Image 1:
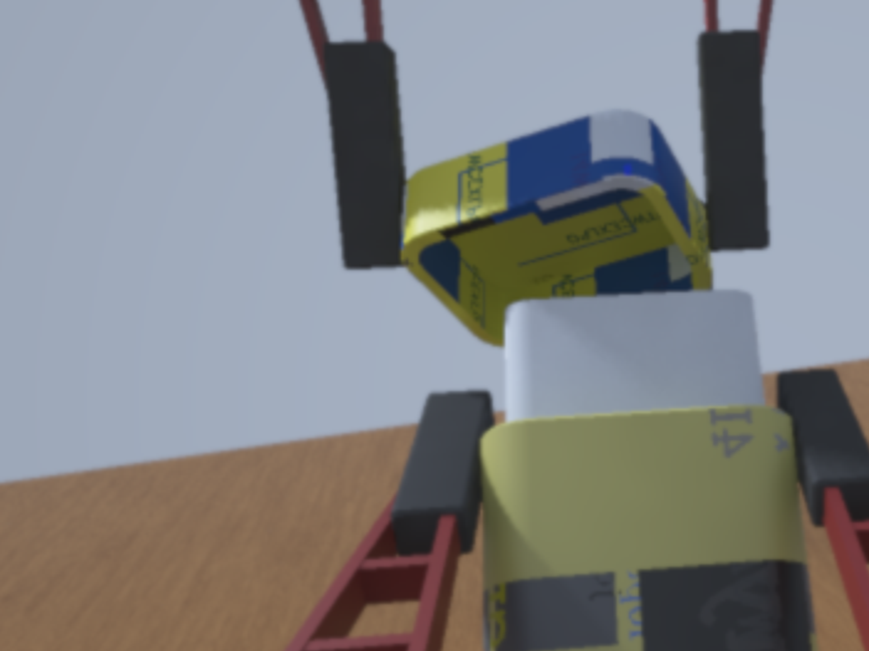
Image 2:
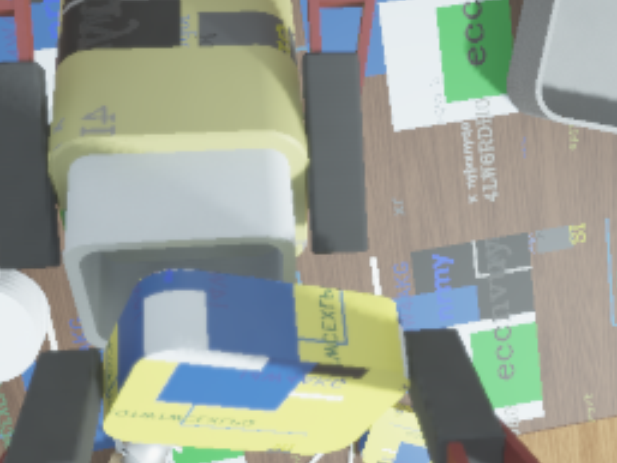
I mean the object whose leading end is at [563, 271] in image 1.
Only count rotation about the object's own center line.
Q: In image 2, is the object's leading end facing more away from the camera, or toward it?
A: Away

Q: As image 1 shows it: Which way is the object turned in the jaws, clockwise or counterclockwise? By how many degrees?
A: Counterclockwise, 21°

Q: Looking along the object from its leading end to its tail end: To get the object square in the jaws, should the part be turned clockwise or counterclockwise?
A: Clockwise
